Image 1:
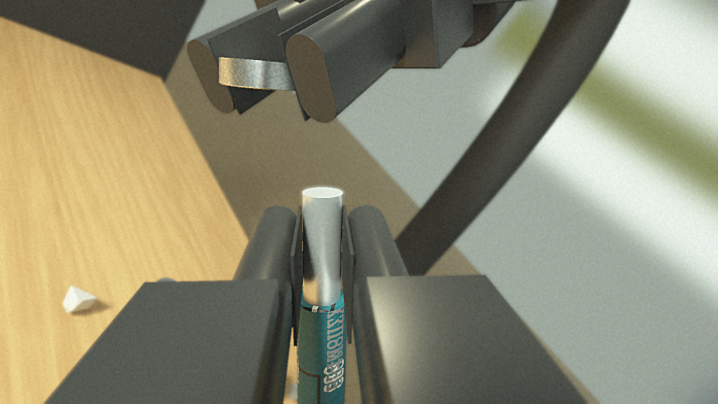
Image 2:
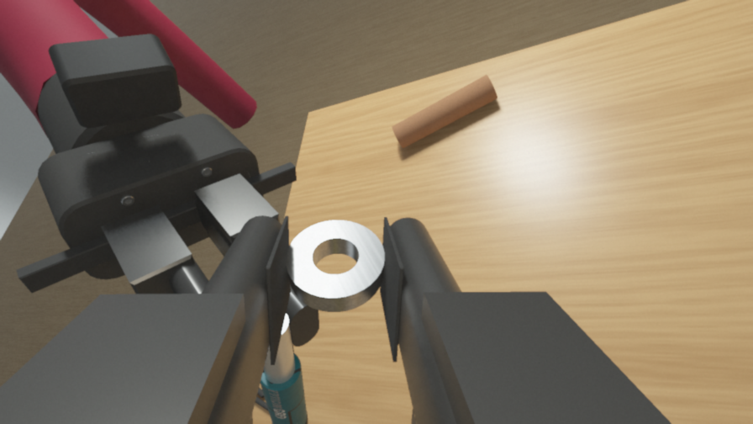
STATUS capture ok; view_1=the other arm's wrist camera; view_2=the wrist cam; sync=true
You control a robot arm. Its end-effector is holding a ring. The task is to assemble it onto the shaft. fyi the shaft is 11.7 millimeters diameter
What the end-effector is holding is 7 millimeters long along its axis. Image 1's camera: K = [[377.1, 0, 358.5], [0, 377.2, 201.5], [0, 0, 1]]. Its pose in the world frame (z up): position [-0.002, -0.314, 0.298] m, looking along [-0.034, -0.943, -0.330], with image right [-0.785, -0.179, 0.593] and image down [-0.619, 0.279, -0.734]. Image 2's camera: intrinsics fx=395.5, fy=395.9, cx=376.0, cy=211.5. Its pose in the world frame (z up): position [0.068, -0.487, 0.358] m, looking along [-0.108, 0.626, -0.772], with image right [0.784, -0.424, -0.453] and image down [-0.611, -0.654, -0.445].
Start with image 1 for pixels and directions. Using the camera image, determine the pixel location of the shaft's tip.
[322, 192]
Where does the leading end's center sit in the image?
[266, 87]
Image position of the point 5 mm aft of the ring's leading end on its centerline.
[267, 69]
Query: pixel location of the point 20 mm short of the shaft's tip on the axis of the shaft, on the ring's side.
[323, 121]
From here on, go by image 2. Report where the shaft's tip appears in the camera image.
[270, 322]
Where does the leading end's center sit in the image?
[336, 271]
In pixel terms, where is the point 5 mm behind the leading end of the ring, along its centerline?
[336, 260]
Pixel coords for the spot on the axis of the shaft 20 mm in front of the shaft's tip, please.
[263, 287]
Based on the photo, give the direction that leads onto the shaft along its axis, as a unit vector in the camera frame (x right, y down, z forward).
[-0.08, 0.72, 0.69]
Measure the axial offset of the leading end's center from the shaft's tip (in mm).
28.3
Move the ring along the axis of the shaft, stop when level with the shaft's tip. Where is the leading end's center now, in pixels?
[336, 323]
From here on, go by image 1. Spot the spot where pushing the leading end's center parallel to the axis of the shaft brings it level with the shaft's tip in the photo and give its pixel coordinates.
[270, 180]
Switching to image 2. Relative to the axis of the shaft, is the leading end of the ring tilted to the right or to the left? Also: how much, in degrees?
3° right
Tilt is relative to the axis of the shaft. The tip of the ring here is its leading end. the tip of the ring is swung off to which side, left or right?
right
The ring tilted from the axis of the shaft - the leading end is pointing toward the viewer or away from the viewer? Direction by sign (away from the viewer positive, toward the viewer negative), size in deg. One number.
0
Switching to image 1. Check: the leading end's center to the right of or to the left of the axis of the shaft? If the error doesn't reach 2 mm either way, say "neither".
left
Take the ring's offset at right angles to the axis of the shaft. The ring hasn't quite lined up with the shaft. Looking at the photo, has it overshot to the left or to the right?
It has overshot to the left.
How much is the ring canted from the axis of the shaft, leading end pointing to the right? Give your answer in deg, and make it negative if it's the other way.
-3
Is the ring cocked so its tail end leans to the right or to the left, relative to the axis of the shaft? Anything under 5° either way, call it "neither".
neither
